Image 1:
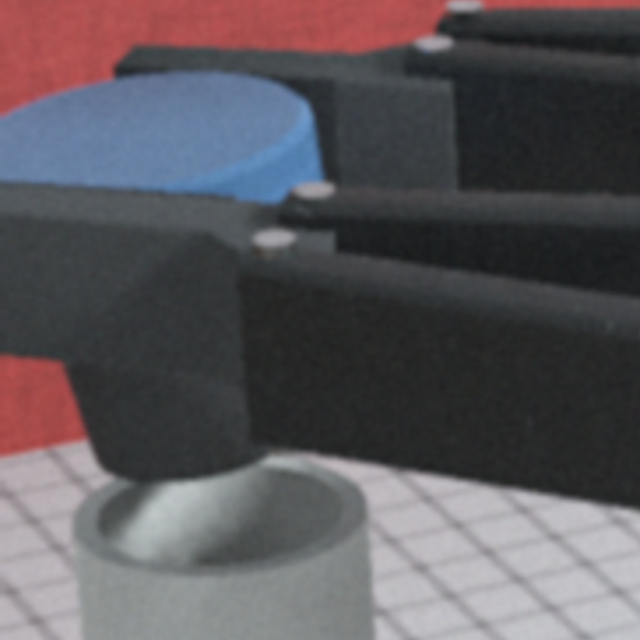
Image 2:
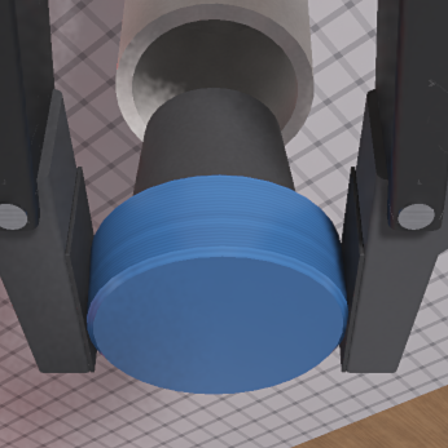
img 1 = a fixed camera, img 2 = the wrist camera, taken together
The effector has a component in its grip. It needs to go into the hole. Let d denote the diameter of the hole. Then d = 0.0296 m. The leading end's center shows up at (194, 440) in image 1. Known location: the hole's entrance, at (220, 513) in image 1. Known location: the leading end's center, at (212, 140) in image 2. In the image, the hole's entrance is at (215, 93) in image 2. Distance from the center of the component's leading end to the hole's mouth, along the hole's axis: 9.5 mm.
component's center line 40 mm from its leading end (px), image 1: (137, 133)
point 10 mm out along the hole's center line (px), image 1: (215, 439)
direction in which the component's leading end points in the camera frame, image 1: [0.05, 0.89, 0.45]
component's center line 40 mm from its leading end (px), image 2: (218, 331)
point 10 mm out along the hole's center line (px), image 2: (214, 130)
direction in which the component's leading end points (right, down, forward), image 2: [-0.03, -0.87, 0.50]
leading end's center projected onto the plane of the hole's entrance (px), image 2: (213, 105)
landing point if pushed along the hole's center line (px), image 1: (199, 511)
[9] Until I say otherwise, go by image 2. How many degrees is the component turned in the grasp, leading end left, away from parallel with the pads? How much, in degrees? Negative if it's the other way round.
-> 2
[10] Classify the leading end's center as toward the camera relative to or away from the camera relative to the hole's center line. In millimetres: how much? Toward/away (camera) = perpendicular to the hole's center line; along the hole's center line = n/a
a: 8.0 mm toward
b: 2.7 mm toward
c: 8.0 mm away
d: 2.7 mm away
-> d
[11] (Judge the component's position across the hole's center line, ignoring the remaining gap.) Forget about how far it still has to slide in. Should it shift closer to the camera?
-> Yes
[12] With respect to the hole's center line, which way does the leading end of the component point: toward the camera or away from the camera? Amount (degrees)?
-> toward, 5°
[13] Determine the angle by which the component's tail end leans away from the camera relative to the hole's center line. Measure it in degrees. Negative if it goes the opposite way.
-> 5
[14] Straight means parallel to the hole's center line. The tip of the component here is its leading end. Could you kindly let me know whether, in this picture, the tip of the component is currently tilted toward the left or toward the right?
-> The tip is tilted toward the left.
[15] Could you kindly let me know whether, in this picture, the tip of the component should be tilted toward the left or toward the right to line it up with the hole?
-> The tip should be tilted toward the right.
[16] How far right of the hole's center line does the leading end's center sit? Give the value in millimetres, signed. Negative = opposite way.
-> -0.2
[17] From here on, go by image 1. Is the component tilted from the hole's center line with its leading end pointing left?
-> no
